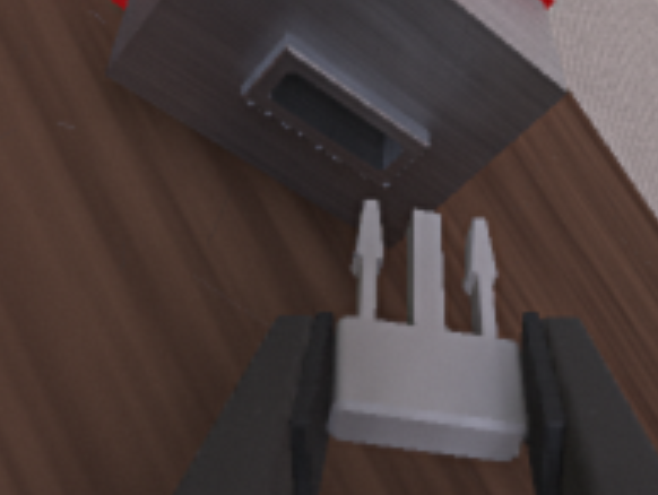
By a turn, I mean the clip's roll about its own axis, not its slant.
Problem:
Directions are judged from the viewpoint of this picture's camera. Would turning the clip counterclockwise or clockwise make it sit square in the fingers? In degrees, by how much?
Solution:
Counterclockwise, 13°
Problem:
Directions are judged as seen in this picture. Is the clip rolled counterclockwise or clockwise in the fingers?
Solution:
Clockwise
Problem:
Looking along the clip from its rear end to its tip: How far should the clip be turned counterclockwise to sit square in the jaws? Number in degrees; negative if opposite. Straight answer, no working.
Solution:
+13
